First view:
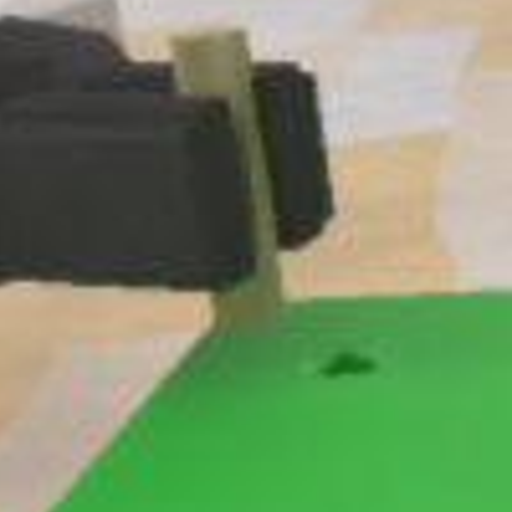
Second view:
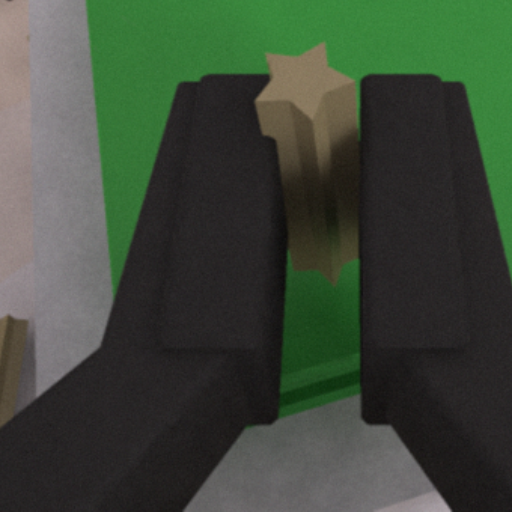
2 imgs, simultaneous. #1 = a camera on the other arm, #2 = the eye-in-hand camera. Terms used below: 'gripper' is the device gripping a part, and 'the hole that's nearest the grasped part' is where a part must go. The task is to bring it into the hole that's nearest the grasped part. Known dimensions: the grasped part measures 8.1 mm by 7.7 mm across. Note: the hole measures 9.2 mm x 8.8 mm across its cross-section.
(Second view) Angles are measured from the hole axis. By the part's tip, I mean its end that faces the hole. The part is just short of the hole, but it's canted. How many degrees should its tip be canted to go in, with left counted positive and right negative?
+3°
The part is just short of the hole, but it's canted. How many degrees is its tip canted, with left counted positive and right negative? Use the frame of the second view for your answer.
-3°
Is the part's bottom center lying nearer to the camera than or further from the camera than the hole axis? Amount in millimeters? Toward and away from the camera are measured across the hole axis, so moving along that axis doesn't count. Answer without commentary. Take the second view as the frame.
nearer, 10.2 mm
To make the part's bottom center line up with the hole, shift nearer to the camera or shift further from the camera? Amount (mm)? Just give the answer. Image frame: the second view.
further, 10.2 mm
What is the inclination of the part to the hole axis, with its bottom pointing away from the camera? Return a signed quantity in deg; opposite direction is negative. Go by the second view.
1
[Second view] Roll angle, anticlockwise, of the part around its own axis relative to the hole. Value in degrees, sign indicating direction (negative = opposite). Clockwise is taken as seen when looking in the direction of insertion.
-4
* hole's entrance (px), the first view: (346, 363)
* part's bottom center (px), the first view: (250, 322)
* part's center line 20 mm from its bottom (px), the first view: (223, 139)
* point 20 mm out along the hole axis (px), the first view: (320, 184)
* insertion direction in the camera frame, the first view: [0.09, 0.88, 0.46]
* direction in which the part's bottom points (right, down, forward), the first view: [0.08, 0.90, 0.42]
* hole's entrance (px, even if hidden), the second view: (310, 196)
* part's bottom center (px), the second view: (327, 252)
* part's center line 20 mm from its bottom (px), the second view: (313, 153)
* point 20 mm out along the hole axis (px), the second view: (303, 98)
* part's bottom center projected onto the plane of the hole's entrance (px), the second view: (328, 271)
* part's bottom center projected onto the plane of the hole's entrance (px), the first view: (257, 365)
